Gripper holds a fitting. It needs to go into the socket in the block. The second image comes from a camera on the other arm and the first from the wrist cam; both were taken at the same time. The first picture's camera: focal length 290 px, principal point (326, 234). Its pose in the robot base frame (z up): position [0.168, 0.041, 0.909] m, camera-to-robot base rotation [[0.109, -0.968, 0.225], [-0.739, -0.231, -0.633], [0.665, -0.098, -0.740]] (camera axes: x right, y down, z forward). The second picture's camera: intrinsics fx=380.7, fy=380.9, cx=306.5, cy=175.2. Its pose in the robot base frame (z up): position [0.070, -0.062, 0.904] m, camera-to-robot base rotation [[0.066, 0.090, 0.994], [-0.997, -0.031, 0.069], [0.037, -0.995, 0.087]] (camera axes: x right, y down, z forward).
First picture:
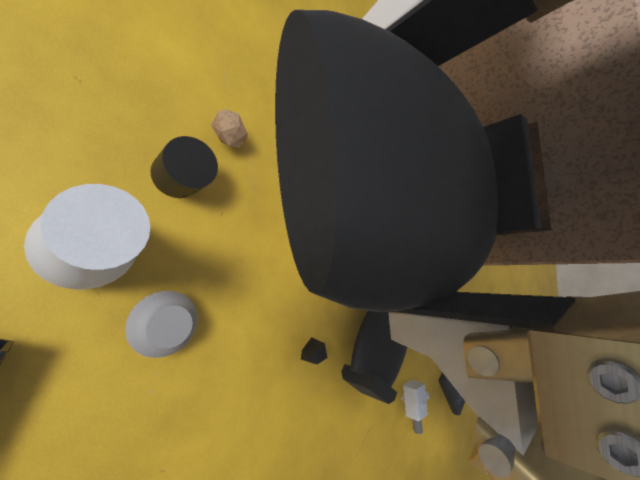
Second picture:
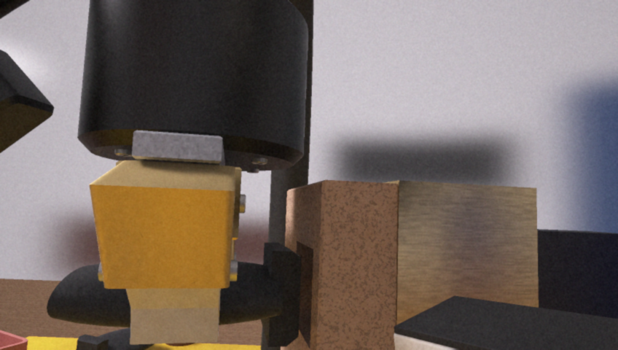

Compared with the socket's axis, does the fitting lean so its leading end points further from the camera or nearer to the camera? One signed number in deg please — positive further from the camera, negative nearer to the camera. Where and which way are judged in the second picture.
0
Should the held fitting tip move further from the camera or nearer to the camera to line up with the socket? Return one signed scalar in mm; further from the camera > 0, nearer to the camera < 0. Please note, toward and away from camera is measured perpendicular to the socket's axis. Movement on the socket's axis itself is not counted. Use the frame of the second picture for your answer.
0.0
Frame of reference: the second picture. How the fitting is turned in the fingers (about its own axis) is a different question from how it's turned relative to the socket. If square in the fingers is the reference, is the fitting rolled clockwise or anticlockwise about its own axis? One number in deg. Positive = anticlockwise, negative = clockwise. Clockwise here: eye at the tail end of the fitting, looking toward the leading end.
0
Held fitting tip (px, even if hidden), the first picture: (481, 186)
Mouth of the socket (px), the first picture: (485, 187)
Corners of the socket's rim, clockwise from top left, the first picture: (434, 154), (537, 121), (551, 230), (443, 239)
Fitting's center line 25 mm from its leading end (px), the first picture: (443, 178)
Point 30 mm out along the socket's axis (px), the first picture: (440, 178)
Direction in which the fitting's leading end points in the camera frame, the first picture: [0.74, -0.03, 0.67]
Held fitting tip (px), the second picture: (293, 288)
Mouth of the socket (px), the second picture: (302, 288)
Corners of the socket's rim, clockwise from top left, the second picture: (296, 240), (313, 249), (309, 349), (293, 320)
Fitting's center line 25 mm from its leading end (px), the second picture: (222, 288)
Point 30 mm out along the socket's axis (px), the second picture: (216, 288)
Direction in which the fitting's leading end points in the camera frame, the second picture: [0.98, 0.05, 0.20]
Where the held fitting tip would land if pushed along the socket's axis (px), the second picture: (302, 288)
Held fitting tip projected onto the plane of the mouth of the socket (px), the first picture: (485, 187)
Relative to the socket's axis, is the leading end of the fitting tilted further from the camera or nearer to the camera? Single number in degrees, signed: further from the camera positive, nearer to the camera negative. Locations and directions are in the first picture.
0
